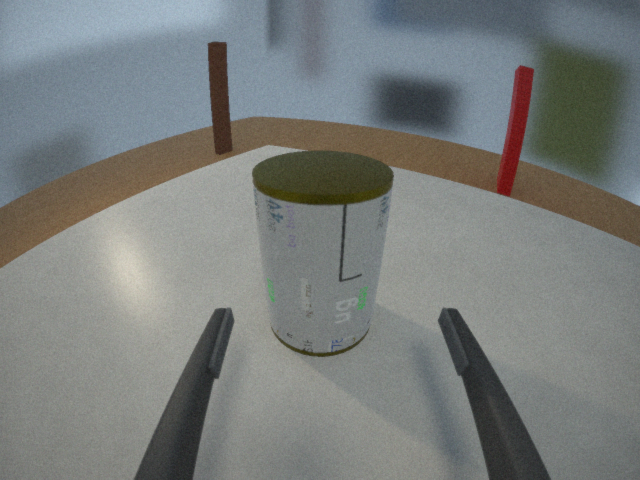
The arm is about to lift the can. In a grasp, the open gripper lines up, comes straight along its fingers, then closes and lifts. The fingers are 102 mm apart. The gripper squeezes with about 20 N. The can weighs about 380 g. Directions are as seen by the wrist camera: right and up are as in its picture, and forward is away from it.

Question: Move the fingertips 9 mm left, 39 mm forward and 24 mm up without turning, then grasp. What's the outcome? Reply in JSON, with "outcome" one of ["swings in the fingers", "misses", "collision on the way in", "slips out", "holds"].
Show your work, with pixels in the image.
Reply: Open fingertips: (236, 259) and (402, 261)
Their height above the table: 55 mm
Way in: clear.
The fingers overlap it by 30 mm from their tips.
Width at the pads: 72 mm
Once gripped, the pads press on it about 10° from head-on.
Weight: about 380 g
Center of mass: (321, 254)
The pads can hold that.
Answer: {"outcome": "holds"}
